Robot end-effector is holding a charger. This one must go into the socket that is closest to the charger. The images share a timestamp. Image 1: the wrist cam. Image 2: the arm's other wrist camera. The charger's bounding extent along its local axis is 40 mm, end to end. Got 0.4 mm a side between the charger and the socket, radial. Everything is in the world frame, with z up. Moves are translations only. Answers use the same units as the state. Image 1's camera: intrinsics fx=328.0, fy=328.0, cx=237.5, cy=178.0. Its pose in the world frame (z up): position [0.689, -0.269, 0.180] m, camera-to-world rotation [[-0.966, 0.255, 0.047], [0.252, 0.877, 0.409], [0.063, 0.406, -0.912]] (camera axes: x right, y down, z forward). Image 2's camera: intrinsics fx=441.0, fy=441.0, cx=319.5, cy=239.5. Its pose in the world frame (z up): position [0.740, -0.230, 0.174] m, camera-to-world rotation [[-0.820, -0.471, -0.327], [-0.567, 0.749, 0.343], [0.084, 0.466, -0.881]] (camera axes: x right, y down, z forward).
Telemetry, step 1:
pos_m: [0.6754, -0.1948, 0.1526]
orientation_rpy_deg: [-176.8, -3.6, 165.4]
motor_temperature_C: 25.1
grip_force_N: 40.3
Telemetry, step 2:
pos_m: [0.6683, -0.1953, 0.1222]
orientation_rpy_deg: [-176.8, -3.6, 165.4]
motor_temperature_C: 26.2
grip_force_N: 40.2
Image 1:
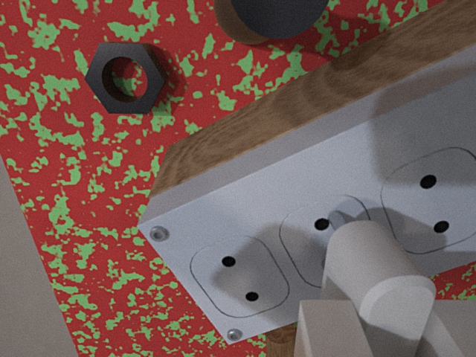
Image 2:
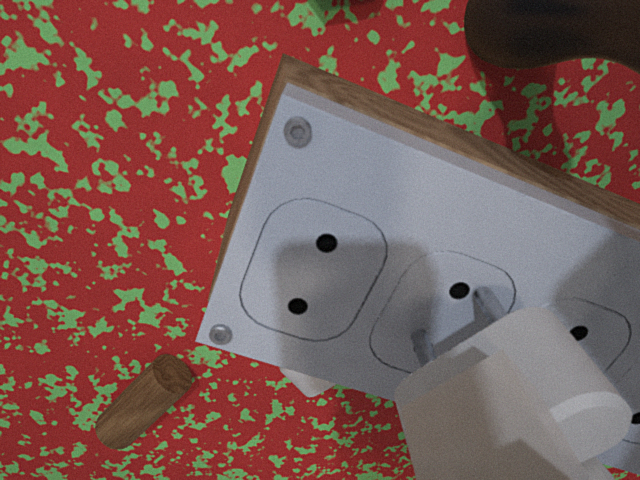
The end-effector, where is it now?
[0.6683, -0.1953, 0.1222]
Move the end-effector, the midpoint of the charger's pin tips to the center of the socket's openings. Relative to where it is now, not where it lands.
[-0.0006, 0.0032, -0.0013]
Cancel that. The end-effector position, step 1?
[0.6754, -0.1948, 0.1526]
